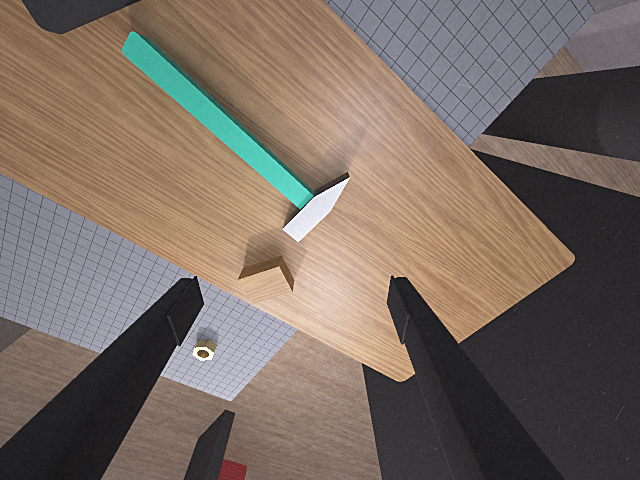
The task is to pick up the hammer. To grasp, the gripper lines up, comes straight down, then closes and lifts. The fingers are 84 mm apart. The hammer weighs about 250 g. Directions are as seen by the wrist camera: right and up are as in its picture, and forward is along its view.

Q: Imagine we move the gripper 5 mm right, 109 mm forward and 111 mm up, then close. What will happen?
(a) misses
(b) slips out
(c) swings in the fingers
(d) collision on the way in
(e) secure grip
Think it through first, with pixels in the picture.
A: Open fingertips: (264, 138) and (361, 138)
Their height above the table: 11 mm
Way in: a finger hits the hammer at (261, 147).
Answer: d

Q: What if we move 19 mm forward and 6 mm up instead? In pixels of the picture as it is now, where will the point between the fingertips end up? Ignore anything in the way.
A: (298, 271)

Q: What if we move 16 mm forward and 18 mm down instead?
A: (298, 318)

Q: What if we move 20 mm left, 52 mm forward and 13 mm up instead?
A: (272, 255)

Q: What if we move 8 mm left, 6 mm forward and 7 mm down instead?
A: (279, 302)

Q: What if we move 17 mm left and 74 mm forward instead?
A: (281, 270)

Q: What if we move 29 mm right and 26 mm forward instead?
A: (351, 280)

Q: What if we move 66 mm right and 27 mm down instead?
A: (442, 350)

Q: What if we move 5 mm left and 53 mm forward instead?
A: (295, 274)
